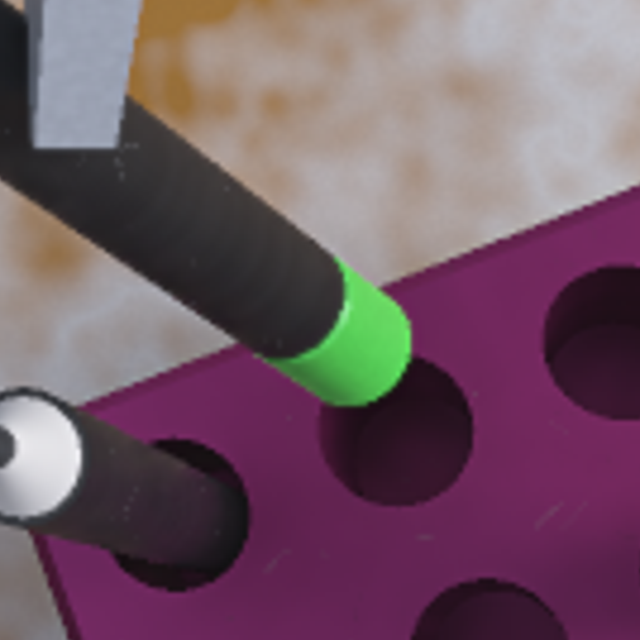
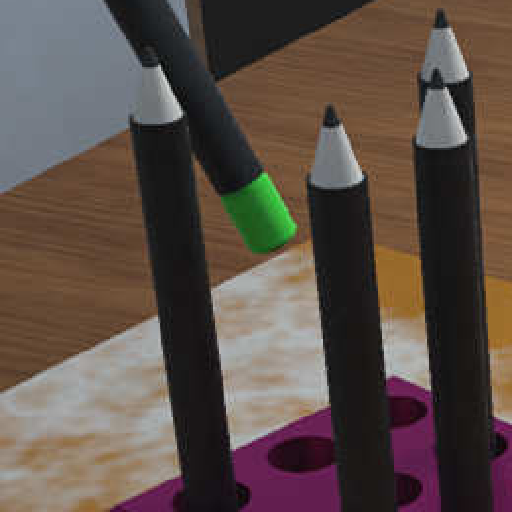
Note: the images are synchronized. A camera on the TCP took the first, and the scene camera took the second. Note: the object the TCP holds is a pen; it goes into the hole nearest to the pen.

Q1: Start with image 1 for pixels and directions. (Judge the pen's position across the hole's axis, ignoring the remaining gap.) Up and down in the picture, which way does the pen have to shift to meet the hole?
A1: Down
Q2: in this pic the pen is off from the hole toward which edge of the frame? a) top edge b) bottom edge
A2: a
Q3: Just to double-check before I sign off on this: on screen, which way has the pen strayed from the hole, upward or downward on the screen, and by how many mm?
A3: Upward, 2.5 mm
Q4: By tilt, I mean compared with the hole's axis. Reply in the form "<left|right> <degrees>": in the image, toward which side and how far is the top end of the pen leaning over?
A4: left 19.6
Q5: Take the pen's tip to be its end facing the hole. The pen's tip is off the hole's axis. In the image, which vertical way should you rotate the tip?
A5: Up
